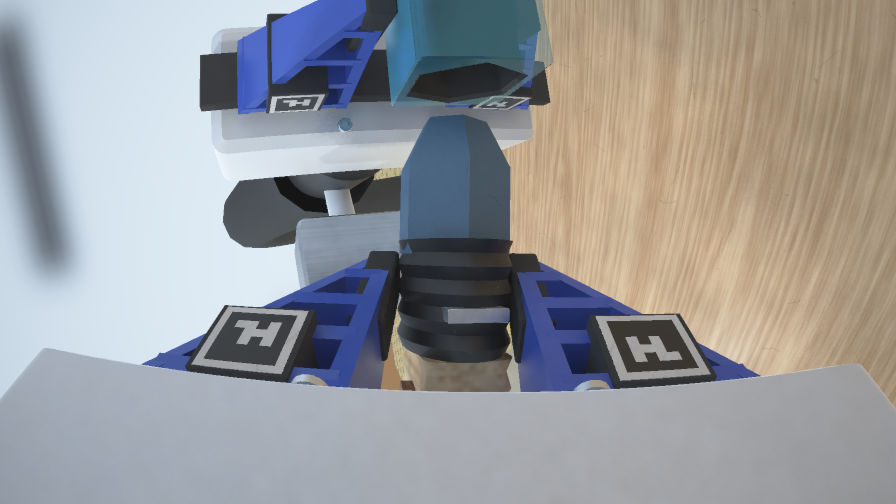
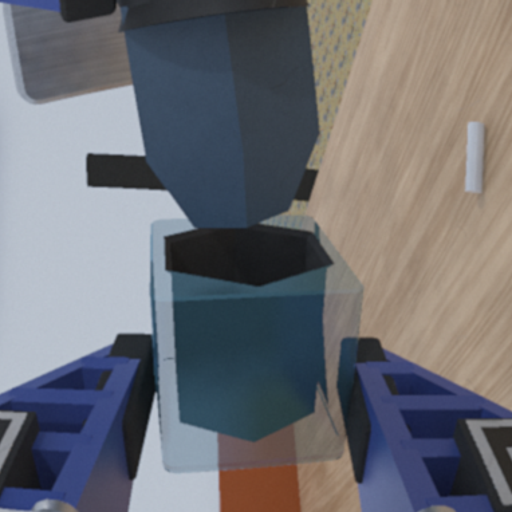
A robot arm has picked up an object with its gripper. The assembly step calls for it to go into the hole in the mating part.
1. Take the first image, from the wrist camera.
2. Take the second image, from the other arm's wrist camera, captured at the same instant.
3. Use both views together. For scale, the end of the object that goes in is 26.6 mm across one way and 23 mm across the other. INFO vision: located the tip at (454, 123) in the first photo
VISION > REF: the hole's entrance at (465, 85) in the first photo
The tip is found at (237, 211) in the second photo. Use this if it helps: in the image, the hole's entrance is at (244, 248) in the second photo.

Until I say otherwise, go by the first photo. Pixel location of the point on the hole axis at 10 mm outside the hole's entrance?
(470, 126)
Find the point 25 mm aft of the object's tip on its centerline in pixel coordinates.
(453, 228)
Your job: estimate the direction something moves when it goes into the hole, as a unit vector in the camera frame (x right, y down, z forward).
[-0.11, -0.99, -0.05]
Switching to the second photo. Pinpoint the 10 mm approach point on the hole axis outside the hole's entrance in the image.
(245, 187)
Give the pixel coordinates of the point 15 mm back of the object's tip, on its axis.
(223, 110)
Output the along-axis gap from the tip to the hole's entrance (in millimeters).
8
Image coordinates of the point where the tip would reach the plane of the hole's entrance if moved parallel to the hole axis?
(236, 262)
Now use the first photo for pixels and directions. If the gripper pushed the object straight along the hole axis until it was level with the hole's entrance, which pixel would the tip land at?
(450, 92)
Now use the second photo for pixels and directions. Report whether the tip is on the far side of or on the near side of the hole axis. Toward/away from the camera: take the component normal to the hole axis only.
near side
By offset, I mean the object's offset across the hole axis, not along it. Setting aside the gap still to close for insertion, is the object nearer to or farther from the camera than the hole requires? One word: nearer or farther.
nearer
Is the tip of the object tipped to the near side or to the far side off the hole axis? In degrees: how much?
0.0 degrees
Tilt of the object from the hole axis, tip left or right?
right
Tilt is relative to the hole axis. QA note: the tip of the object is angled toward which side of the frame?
Right
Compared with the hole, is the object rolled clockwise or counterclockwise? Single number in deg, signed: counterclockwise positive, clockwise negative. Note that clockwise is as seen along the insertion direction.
+2.3
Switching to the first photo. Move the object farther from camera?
No
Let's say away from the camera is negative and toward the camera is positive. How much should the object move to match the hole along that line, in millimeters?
+4 mm
